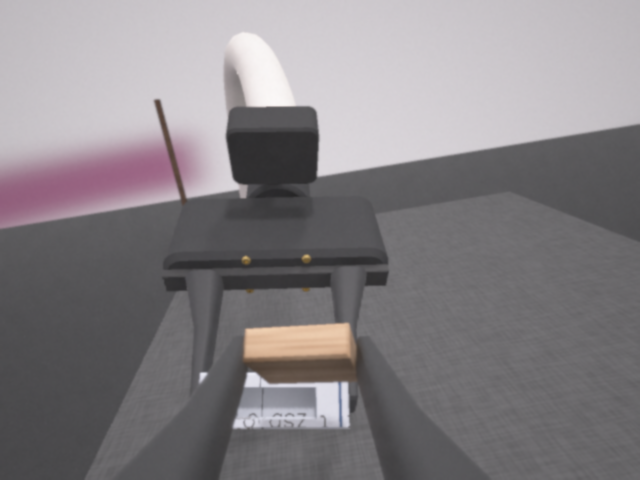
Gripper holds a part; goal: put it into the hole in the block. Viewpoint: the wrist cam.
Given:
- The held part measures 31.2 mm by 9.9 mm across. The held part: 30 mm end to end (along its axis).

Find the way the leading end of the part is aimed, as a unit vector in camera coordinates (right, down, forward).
[0.21, 0.52, 0.83]

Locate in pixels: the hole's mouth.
(275, 402)

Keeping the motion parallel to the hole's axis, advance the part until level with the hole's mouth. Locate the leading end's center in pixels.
(311, 371)

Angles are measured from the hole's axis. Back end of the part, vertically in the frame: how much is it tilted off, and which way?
12.9°, up

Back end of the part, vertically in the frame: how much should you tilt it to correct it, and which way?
12.9°, down

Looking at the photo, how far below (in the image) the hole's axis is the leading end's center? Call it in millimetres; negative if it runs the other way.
-12

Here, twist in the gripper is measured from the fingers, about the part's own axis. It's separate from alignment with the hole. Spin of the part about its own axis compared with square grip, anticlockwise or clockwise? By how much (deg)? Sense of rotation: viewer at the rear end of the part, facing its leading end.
1.4° clockwise

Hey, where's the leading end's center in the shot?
(313, 369)

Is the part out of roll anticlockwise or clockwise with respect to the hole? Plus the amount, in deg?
0.0°

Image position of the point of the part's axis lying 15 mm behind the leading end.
(305, 356)
